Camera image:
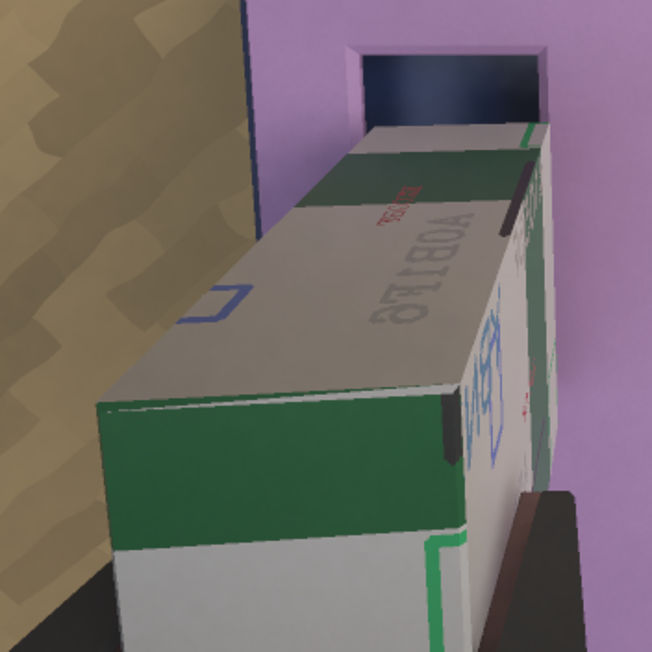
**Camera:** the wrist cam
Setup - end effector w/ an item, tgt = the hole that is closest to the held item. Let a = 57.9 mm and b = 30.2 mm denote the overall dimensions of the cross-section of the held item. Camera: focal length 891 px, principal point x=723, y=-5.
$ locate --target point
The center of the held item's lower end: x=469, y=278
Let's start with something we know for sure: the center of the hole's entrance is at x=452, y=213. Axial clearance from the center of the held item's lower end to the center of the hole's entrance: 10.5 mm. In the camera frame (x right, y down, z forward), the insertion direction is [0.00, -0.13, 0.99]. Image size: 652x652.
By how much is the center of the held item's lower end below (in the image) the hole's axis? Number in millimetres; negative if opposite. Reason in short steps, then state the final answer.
Leading end at x=469, y=278, hole at x=452, y=213
Gap along the axis ≈ 10.5 mm
Pushed straight in, it lands at x=485, y=254
Its miss has a component of 41.3 px down in the image
Scale that way ≈ 4.98 px/mm
Offset = 41.3 / 4.98 = 8.3 mm
Answer: 8.3
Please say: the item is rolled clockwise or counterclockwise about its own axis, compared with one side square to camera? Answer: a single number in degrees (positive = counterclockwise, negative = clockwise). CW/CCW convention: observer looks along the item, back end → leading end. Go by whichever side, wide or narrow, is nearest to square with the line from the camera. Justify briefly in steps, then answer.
Across its leading end, its midline runs from x=387, y=281 to x=551, y=275
Square to the camera, that would run from x=392, y=251 to x=545, y=304
So it's rolled about 23° counterclockwise
Answer: 23
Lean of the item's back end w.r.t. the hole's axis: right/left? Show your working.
Leading end at x=469, y=278
50 mm back along its center line: x=396, y=458
If it were straight, that would be at x=358, y=453
The difference has a component of 37.7 px right
At about 7.94 px/mm, that's 37.7 / 7.94 = 4.7 mm
Its back end leans asin(4.7 / 50) = 5° that way, so its leading end points left
Answer: right
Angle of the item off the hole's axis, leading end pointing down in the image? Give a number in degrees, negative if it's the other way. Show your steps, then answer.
Leading end at x=469, y=278
50 mm back along its center line: x=396, y=458
If it were straight, that would be at x=358, y=453
The difference has a component of 5.7 px down in the image
At about 7.36 px/mm, that's 5.7 / 7.36 = 0.8 mm
Its back end leans asin(0.8 / 50) = 1° that way, so its leading end points up in the image
Answer: -1
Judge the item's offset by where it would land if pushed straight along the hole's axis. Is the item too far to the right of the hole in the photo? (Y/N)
Y
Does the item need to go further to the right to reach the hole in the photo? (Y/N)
N
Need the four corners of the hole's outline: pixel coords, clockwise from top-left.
x=356, y=55, x=536, y=55, x=544, y=363, x=372, y=363
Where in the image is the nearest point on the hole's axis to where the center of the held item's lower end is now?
x=435, y=234
